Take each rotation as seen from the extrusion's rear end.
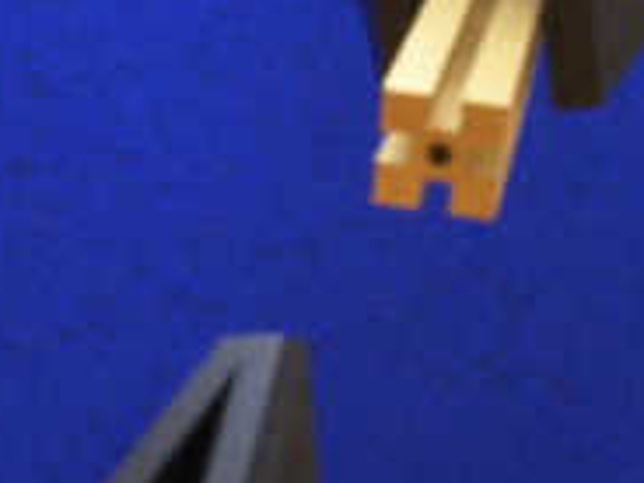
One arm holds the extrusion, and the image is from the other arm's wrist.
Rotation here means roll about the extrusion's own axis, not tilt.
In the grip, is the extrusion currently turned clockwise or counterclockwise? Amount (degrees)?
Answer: counterclockwise, 11.5 degrees
